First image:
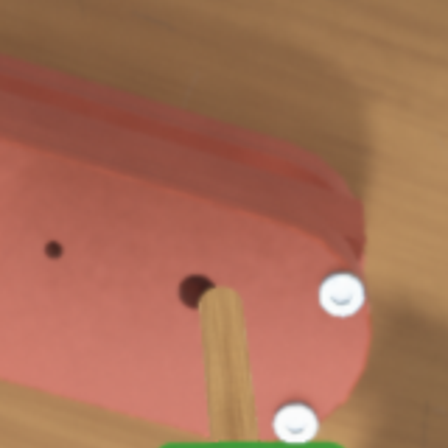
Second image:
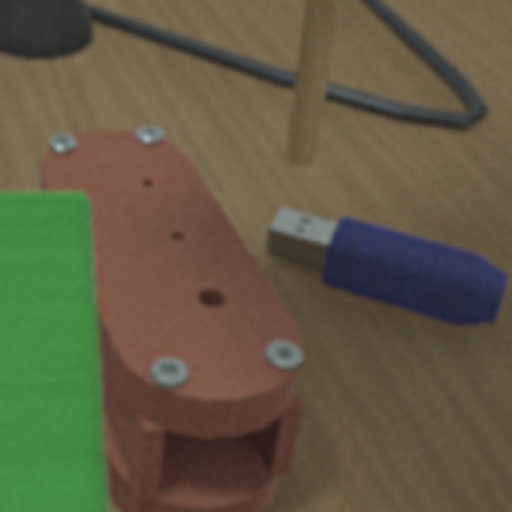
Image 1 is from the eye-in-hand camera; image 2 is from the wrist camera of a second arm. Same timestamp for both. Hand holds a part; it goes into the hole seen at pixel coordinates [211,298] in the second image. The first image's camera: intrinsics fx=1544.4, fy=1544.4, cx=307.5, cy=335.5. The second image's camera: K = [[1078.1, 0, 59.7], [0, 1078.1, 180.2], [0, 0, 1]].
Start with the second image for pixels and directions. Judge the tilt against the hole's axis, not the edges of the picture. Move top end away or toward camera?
away
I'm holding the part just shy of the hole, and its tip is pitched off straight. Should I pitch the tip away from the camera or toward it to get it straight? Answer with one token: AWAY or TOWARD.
TOWARD
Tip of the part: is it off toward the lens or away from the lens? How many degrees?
Away from the lens, 10°
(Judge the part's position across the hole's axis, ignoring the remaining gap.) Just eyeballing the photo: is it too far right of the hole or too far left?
It's too far right.
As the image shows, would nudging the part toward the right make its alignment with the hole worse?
Yes
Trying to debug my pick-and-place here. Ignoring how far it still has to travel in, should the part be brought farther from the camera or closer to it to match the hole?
Closer
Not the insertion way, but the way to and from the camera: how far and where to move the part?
3.5 mm closer to the camera
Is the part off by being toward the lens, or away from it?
Away from the lens, 3.5 mm.
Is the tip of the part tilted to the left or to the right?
The tip is tilted to the right.
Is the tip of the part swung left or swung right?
It's swung right.
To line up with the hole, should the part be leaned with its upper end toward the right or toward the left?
Its upper end should be leaned toward the right.
